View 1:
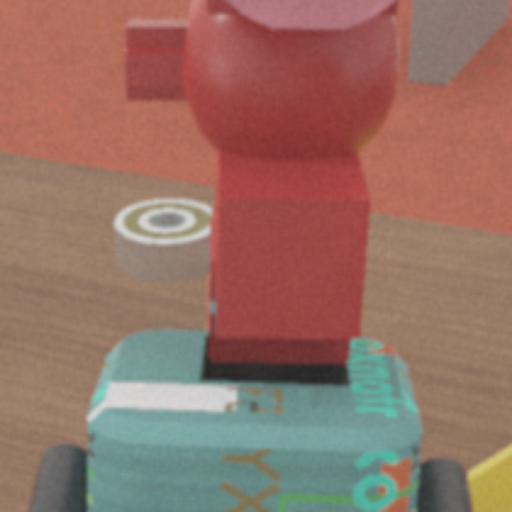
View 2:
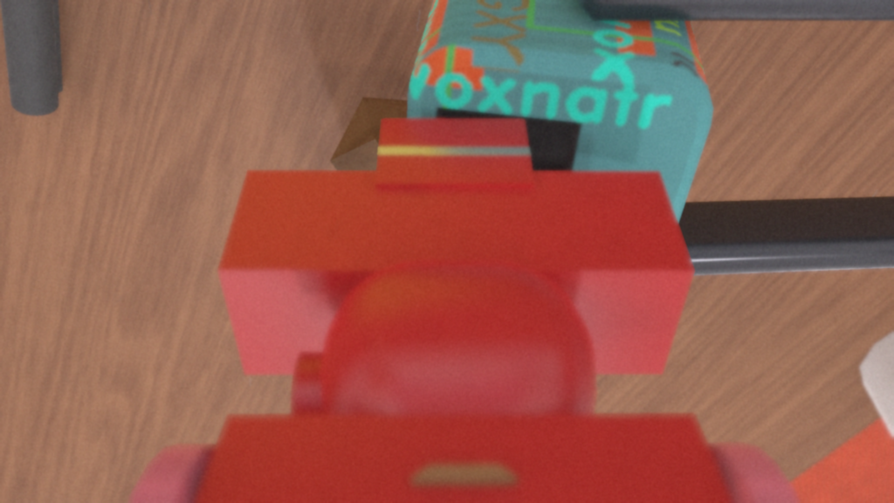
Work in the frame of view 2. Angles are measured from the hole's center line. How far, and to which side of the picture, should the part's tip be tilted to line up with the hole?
7° to the right
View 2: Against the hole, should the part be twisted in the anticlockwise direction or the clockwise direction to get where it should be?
clockwise
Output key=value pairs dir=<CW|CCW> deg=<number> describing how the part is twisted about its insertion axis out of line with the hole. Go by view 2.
dir=CCW deg=3
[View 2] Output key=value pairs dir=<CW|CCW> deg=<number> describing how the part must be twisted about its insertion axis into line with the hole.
dir=CW deg=3
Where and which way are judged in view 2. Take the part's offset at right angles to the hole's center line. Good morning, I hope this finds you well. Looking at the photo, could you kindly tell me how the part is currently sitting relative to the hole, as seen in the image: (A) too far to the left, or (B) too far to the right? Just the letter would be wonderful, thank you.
A
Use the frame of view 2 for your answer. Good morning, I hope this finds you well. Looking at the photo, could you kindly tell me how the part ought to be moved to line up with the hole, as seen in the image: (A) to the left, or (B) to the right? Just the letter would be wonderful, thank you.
B
